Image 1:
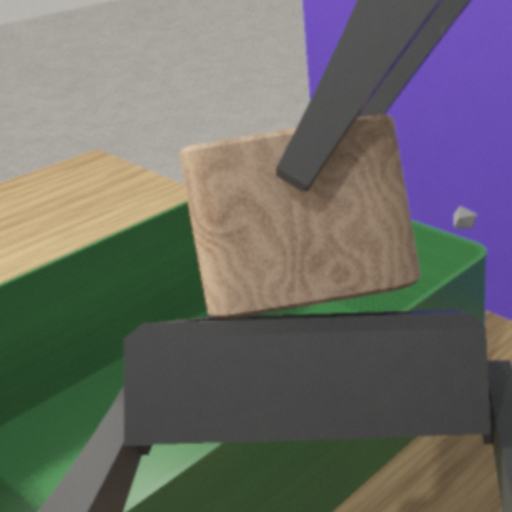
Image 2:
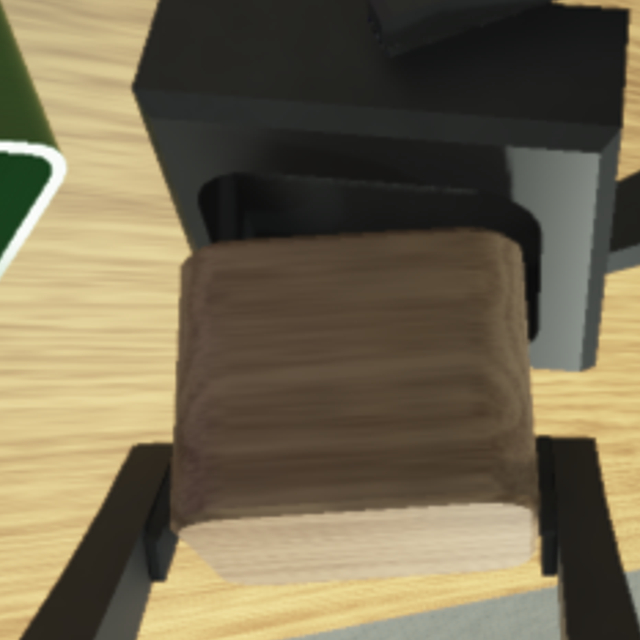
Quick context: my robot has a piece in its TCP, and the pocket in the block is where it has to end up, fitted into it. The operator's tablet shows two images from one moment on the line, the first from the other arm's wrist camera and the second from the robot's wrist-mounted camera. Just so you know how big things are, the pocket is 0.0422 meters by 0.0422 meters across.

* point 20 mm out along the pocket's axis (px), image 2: x=352, y=413
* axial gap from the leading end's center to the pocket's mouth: 5 mm
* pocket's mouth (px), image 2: x=377, y=271
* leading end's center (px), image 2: x=362, y=294
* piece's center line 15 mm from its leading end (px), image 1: x=308, y=215

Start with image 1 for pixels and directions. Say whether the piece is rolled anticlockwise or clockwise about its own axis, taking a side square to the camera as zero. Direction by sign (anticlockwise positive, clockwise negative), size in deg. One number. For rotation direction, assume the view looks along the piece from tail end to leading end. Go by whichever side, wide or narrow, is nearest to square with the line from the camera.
-6
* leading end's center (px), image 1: x=321, y=289

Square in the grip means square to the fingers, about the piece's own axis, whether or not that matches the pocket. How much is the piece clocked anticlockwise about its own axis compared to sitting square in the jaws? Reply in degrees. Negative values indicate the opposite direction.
0
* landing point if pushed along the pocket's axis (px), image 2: x=368, y=259
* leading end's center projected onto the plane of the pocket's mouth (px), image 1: x=321, y=315
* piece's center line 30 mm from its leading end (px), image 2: x=366, y=535

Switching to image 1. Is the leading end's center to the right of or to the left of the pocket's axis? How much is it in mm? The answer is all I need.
right, 3 mm

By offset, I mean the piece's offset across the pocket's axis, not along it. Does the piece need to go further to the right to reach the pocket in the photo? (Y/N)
N

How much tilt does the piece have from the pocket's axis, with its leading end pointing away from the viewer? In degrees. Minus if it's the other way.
8
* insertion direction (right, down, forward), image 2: [0.09, -0.82, 0.56]
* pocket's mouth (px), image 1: x=306, y=315
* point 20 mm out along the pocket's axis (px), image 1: x=304, y=215

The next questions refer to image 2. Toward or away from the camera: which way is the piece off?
Toward the camera
